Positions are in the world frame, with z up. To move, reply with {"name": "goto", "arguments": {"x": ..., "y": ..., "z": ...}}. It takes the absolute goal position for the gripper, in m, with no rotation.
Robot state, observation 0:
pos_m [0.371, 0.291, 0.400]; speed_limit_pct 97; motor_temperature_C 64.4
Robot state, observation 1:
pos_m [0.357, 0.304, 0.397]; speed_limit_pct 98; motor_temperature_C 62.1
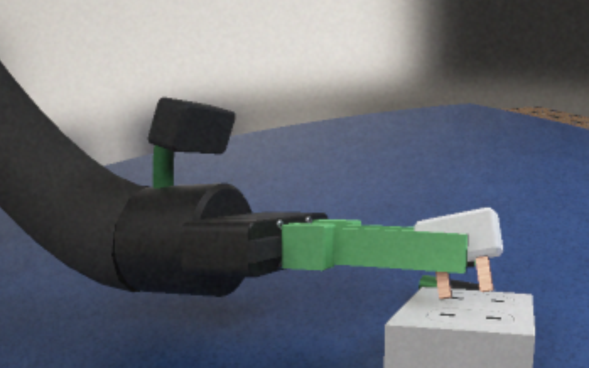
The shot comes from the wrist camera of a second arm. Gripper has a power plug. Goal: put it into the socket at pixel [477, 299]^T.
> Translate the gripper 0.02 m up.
{"name": "goto", "arguments": {"x": 0.357, "y": 0.304, "z": 0.417}}
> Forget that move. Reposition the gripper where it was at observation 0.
{"name": "goto", "arguments": {"x": 0.371, "y": 0.291, "z": 0.400}}
